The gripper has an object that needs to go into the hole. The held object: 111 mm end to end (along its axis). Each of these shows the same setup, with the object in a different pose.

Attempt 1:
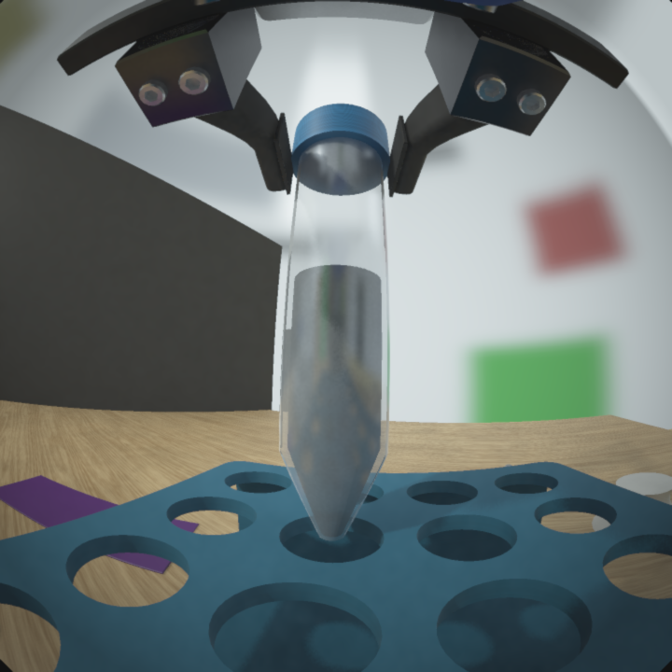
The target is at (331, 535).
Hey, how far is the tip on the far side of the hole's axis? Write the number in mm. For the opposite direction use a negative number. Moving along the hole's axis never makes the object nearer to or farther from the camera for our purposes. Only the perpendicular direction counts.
0.0
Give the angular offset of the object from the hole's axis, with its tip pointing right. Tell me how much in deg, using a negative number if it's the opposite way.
0
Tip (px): (331, 534)
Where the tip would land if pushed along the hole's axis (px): (331, 535)

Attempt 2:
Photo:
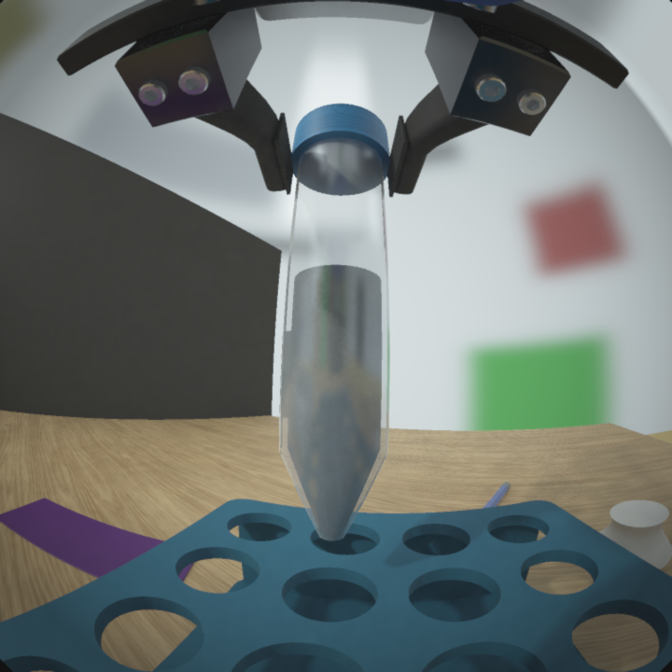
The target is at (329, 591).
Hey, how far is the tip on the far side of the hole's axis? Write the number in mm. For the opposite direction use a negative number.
-0.2
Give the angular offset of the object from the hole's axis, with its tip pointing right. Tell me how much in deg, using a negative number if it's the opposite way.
0
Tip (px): (331, 534)
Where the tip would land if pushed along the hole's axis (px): (330, 592)

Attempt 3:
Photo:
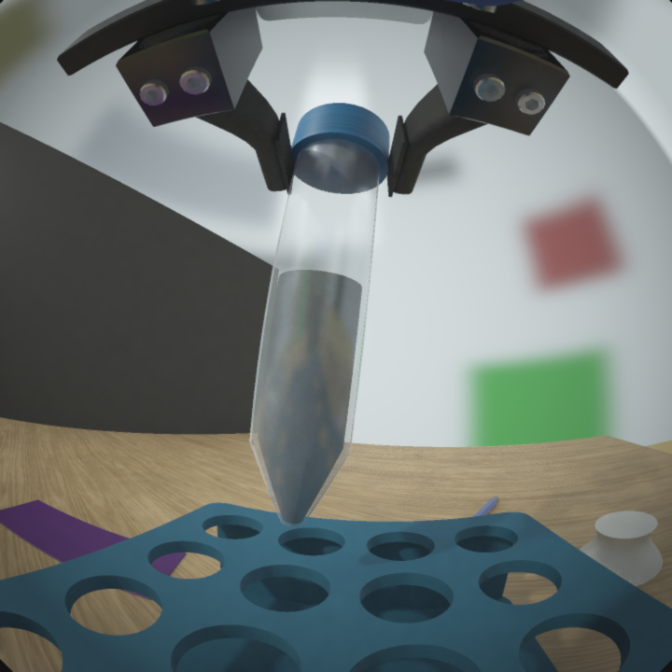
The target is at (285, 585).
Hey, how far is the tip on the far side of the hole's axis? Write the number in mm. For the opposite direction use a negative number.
+0.3
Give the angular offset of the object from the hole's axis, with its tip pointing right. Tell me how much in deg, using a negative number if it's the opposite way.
-4
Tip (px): (292, 521)
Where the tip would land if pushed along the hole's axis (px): (293, 585)

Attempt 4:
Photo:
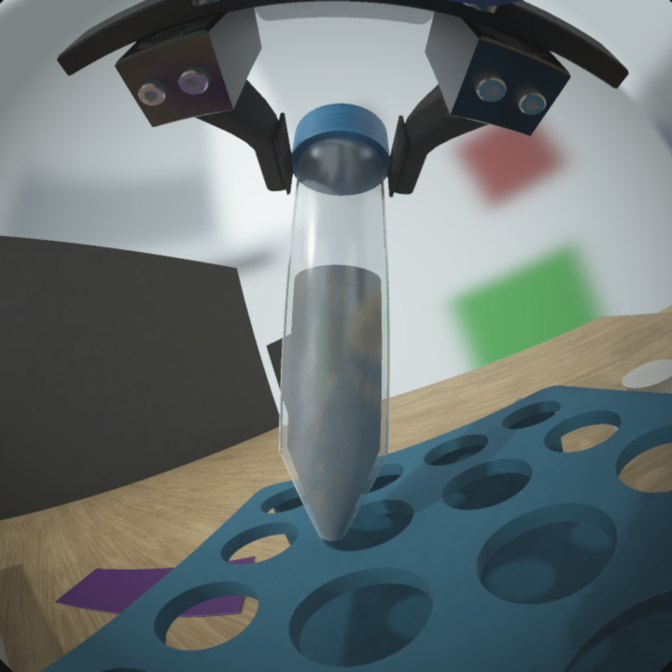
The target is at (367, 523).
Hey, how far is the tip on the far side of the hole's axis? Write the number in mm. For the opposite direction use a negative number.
-5.6
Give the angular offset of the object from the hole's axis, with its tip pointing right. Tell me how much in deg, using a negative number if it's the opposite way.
-20
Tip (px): (331, 534)
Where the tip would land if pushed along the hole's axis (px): (336, 545)

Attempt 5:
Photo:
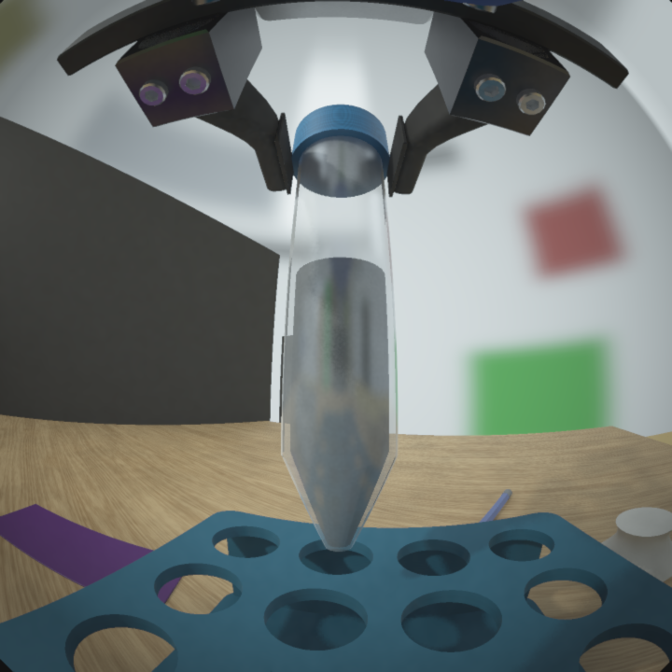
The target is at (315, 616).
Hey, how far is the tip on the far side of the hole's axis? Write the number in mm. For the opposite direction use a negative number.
+1.8
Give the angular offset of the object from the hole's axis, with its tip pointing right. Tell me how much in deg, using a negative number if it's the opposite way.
+1
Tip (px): (338, 545)
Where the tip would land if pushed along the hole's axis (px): (336, 612)

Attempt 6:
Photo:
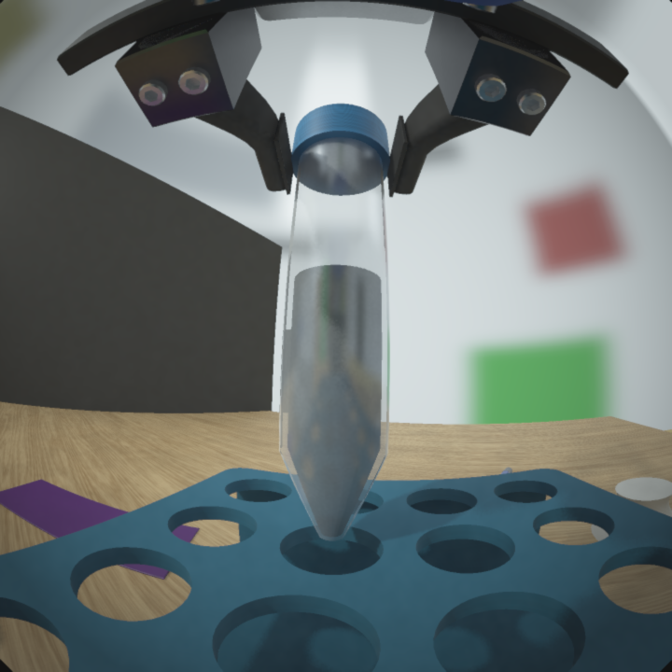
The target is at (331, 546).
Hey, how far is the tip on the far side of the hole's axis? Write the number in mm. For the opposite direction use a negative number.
+0.2
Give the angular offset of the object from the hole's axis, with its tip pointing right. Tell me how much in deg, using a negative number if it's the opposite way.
0
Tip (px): (331, 534)
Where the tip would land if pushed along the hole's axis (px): (331, 546)

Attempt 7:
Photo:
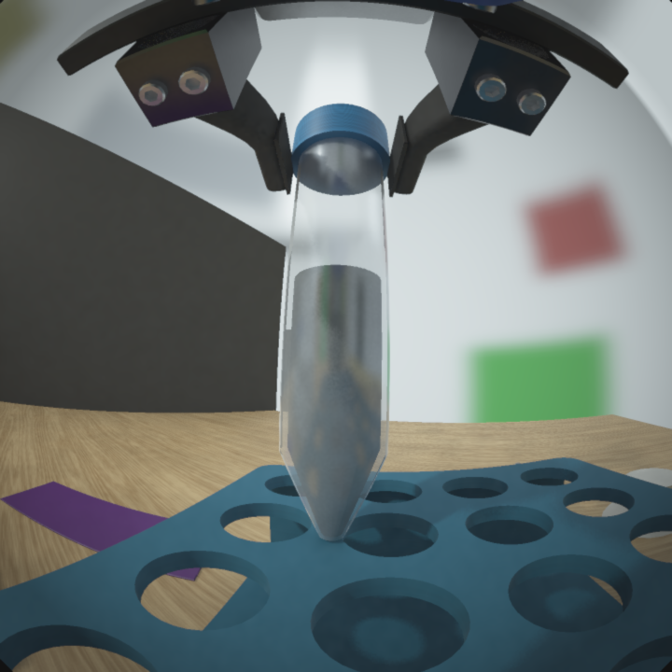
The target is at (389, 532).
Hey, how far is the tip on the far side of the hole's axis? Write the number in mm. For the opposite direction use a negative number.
-4.7
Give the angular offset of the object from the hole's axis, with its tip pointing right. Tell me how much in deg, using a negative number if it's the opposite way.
0
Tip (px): (331, 534)
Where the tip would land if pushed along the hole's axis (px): (331, 539)

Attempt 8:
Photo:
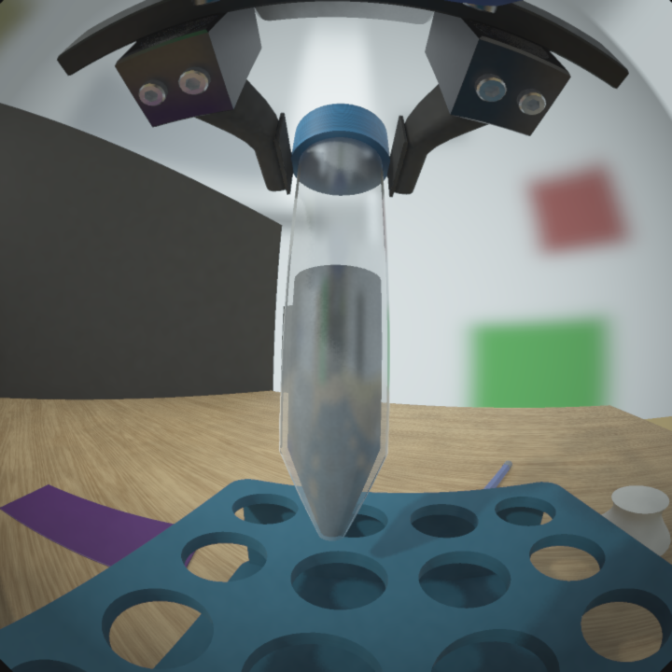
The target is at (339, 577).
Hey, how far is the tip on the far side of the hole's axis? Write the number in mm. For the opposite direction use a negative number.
+0.4
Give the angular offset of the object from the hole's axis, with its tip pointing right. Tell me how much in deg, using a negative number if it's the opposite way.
0
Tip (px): (331, 534)
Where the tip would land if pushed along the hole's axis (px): (330, 576)
